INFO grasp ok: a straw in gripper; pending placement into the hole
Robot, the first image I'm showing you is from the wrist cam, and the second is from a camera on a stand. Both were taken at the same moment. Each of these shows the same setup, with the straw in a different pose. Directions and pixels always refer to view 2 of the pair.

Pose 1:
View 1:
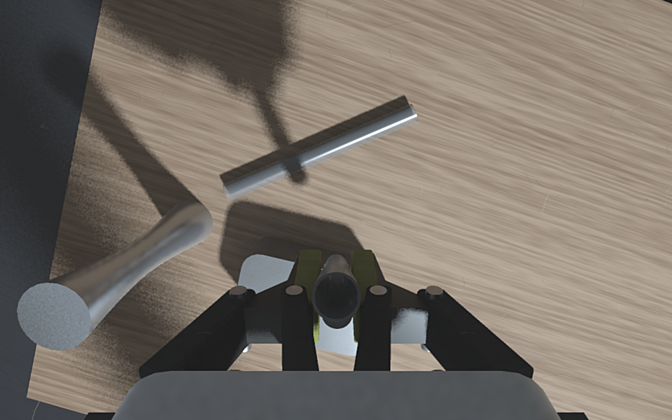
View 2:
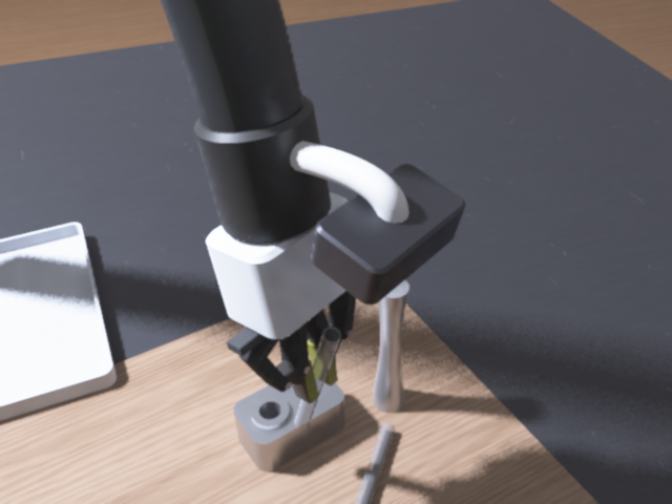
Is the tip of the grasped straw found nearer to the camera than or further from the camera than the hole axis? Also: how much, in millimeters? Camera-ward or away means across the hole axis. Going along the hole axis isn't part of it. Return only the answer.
23.8 mm nearer
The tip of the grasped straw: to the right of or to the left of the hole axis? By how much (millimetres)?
20.5 mm right
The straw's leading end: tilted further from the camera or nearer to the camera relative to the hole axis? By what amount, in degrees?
13° further

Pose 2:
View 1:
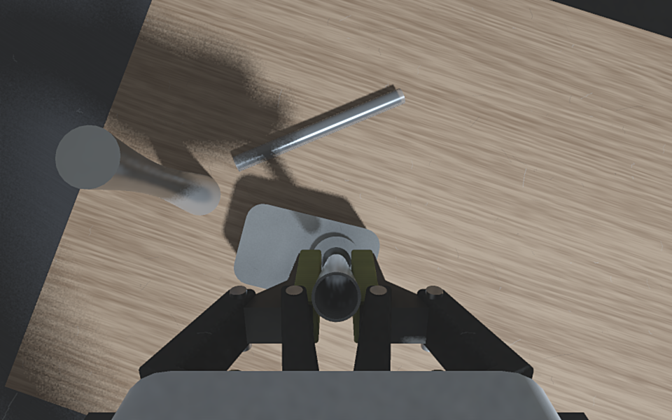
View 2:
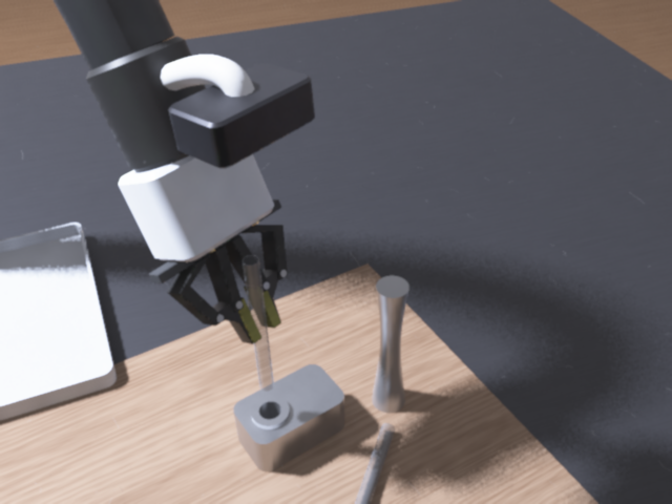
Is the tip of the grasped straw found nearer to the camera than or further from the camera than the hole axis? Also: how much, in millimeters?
0.0 mm
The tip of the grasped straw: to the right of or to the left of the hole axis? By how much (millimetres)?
0.0 mm
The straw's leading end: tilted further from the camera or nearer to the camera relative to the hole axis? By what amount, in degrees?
0°

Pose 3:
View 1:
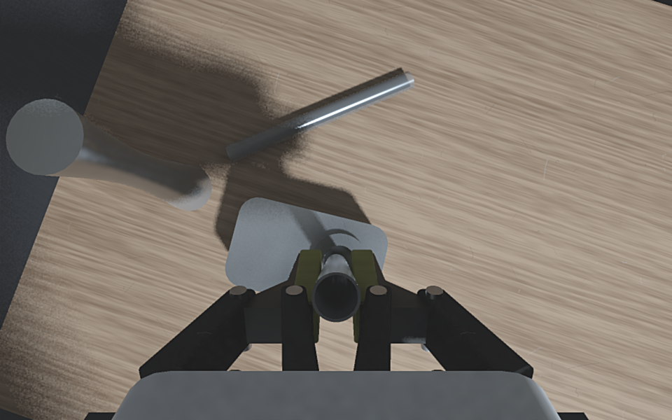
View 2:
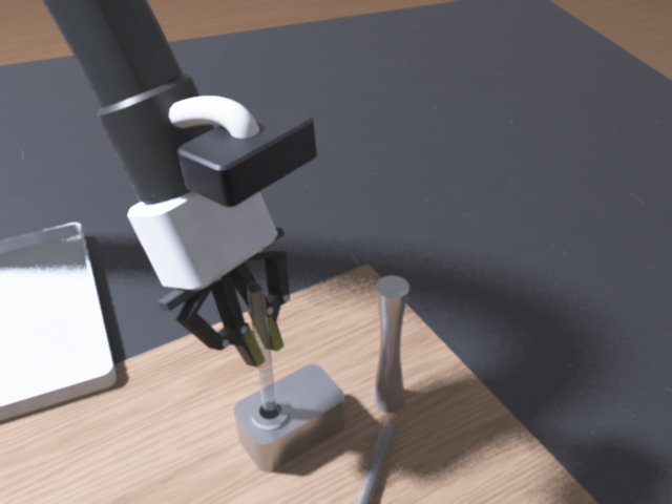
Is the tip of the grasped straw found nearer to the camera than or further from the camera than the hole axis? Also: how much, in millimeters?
1.8 mm further
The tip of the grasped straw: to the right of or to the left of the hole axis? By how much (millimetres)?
0.4 mm right
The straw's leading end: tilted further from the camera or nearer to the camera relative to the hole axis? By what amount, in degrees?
0°

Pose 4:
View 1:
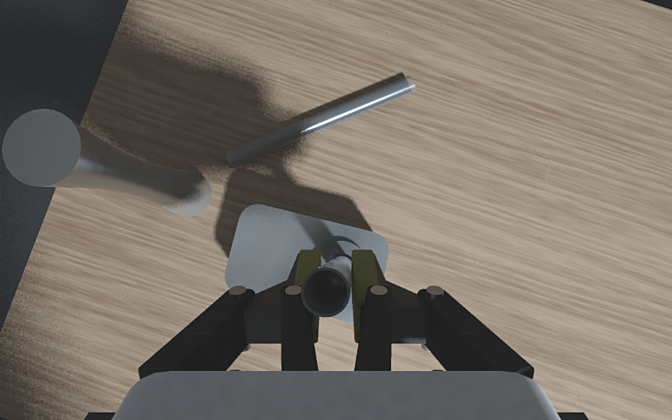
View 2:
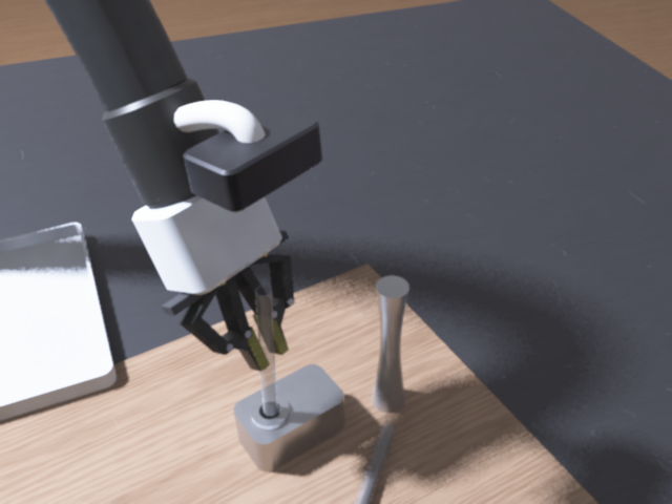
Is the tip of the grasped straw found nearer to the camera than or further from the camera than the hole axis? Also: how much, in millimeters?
1.6 mm nearer
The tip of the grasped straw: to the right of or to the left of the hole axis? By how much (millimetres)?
0.3 mm right
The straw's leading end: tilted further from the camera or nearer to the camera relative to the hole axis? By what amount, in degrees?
1° nearer

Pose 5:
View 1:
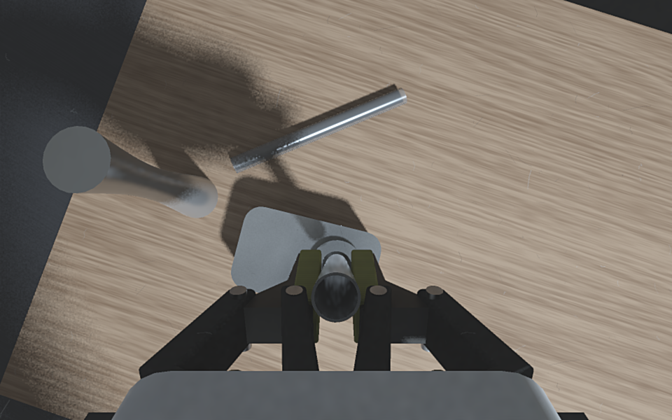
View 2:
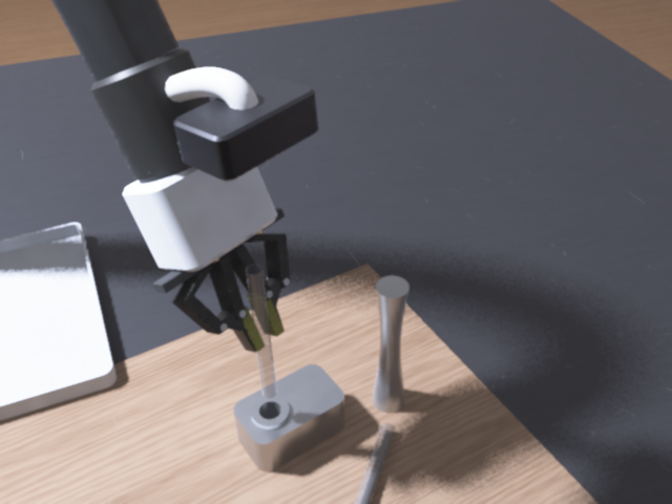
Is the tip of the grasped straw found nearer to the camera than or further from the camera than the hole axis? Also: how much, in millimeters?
1.6 mm nearer
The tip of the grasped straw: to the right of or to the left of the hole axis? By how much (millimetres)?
1.3 mm right
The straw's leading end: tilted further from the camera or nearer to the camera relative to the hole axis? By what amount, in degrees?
0°

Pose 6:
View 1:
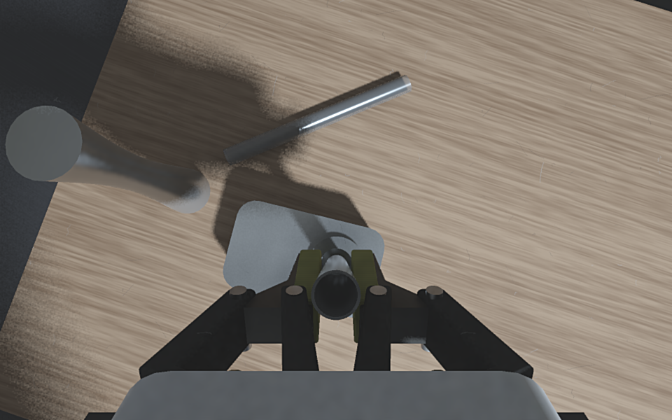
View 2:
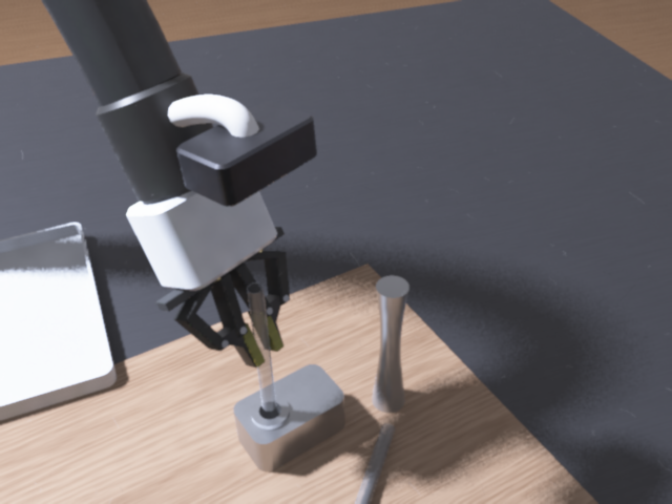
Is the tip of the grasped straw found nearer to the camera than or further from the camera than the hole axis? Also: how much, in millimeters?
0.1 mm further
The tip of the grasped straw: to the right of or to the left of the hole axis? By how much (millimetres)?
0.1 mm left
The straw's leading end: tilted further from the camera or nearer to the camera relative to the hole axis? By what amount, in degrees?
0°
